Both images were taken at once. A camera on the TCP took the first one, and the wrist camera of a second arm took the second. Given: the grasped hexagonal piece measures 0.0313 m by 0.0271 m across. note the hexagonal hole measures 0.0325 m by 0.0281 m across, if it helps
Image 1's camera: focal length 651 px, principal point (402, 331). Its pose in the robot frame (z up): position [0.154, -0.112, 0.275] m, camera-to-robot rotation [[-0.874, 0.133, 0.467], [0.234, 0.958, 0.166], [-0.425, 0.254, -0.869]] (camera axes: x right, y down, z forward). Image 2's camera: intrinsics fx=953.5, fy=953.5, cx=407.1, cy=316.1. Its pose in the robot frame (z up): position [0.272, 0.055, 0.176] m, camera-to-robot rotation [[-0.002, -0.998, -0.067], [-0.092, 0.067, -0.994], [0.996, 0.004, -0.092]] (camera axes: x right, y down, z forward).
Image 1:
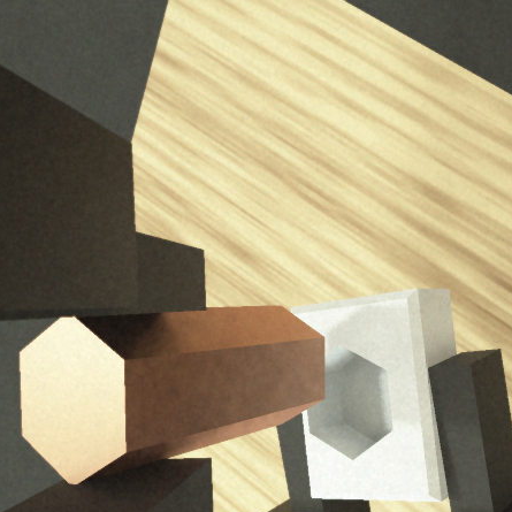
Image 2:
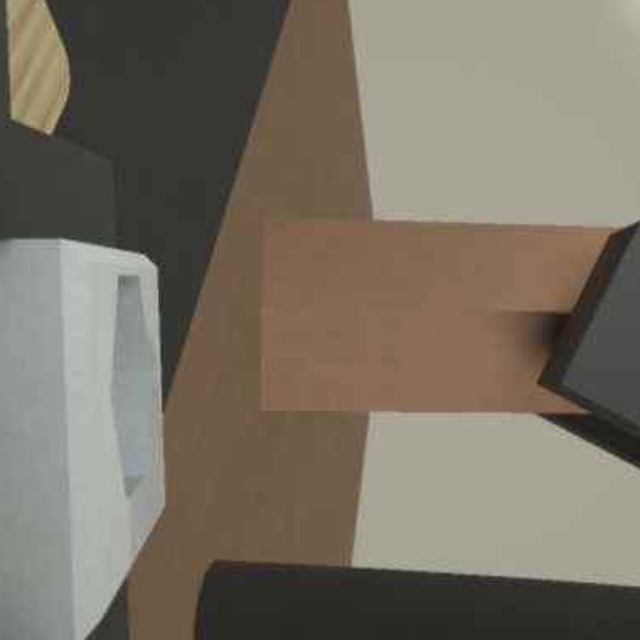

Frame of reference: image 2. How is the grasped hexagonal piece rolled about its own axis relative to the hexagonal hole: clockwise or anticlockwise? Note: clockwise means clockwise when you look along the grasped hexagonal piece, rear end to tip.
Clockwise
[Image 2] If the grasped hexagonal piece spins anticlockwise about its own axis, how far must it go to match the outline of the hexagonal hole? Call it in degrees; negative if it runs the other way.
7.9
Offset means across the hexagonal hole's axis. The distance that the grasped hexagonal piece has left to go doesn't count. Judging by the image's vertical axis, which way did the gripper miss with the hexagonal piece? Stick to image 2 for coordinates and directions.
Up
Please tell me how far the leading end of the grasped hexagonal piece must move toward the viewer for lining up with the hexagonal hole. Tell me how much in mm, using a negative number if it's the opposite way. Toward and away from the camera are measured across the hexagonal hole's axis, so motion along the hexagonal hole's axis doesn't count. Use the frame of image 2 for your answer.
12
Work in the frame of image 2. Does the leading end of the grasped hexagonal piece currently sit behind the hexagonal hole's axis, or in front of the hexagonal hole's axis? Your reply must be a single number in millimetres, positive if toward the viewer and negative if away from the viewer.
-12
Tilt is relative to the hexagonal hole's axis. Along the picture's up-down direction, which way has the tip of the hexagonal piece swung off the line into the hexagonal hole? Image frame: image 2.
Upward
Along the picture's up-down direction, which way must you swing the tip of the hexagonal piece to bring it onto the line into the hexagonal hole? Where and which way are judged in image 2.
Downward
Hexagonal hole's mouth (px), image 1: (346, 402)
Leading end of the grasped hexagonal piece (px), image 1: (281, 365)
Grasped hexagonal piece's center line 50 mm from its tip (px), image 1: (124, 391)
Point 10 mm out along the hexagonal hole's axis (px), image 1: (325, 408)
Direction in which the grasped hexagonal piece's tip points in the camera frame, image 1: [0.44, -0.05, 0.90]
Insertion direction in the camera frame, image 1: [0.48, -0.05, 0.88]
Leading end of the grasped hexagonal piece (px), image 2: (265, 318)
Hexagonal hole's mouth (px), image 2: (133, 381)
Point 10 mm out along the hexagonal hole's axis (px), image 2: (210, 379)
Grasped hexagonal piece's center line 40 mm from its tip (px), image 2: (531, 323)
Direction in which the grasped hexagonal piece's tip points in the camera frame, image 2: [-0.99, -0.02, -0.11]
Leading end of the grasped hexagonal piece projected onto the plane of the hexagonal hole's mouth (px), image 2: (145, 321)
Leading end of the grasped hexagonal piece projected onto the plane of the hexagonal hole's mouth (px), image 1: (319, 359)
